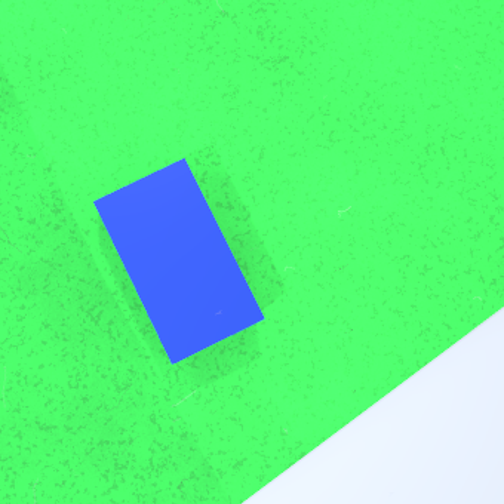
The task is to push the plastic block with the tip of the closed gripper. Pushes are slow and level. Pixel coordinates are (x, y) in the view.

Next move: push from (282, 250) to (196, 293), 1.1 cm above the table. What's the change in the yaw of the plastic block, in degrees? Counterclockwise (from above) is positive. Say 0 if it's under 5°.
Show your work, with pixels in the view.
In the view, it goes mostly left.
The center of mass is at (176, 261).
The push's line passes below the center of mass.
Pushing left, below the center of mass, turns it clockwise.
Answer: -36
